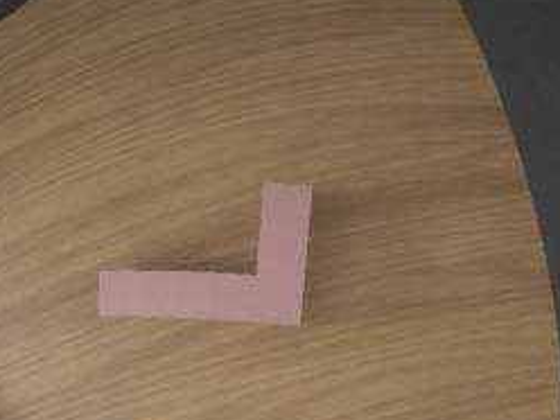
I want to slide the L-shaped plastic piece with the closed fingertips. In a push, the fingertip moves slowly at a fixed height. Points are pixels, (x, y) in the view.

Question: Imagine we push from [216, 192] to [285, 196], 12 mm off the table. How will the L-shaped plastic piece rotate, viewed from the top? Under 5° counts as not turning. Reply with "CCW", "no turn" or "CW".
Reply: CW
